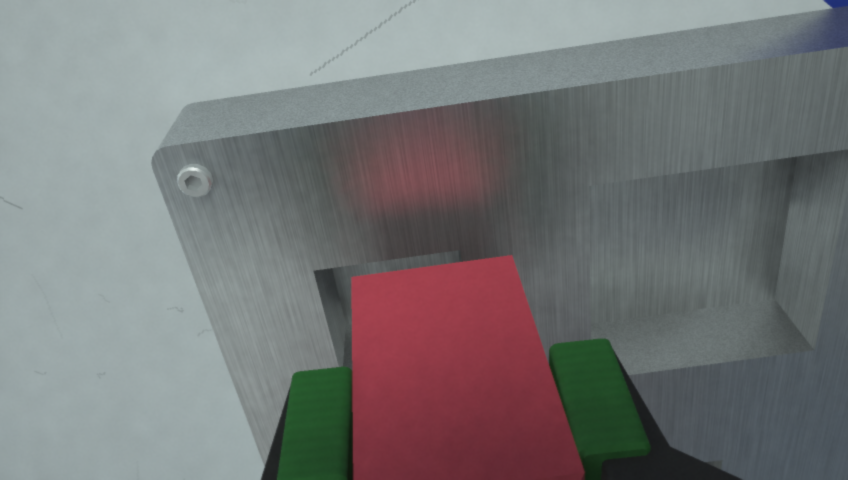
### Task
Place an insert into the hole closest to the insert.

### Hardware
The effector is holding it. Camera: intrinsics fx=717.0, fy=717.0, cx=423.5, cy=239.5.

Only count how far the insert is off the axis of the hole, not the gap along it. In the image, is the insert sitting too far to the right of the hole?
Yes
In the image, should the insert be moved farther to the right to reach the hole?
No
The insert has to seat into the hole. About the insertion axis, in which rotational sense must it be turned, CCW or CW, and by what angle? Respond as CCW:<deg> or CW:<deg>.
CCW:2
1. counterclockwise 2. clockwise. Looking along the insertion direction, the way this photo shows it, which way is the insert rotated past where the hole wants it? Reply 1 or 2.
2
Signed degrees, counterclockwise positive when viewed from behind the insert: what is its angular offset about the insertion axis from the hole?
-2
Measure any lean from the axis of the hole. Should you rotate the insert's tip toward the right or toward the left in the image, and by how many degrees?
Toward the right, 2°
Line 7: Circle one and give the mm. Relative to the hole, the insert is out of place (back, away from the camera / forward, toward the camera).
Forward, toward the camera, 5.4 mm
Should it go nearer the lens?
No
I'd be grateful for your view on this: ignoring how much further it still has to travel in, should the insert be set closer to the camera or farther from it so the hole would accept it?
farther
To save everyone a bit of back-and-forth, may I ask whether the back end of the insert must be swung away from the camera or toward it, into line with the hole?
Toward
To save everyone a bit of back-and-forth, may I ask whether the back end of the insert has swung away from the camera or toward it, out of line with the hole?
Away
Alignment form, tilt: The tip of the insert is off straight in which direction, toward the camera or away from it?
The tip is off straight by 2° toward the camera.
